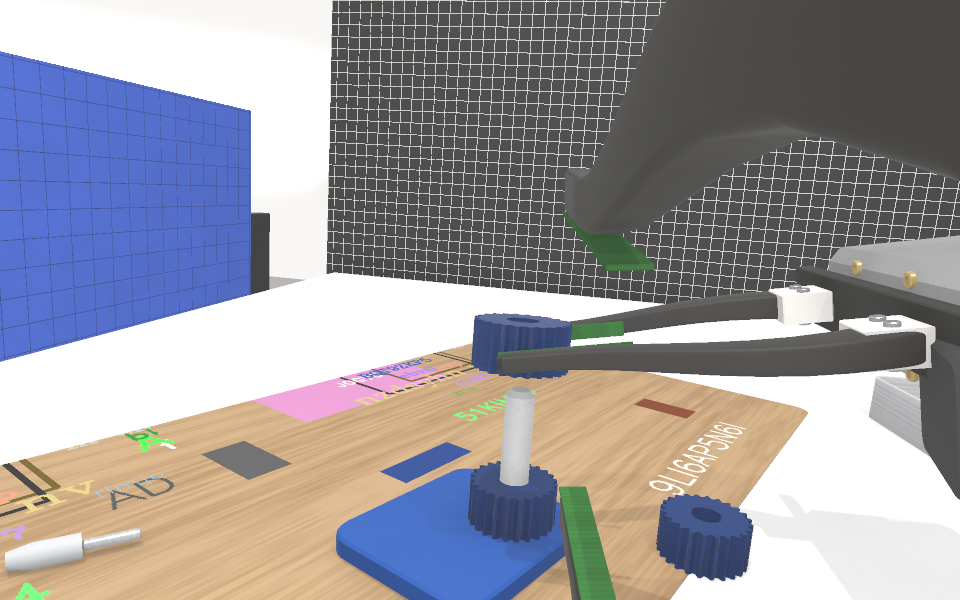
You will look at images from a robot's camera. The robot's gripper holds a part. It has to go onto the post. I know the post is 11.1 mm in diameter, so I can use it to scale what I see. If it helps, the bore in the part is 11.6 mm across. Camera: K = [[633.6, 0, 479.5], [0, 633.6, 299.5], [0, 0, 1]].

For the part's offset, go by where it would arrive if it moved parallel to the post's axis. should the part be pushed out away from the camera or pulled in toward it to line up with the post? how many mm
pushed out away from the camera, 16 mm
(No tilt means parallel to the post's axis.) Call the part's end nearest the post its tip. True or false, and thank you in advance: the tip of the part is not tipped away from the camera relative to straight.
True
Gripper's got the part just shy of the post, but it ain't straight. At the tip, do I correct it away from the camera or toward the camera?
Away
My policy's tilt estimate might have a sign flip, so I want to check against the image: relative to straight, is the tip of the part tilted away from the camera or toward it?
The tip is tilted toward the camera.
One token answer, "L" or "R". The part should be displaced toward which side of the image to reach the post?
R
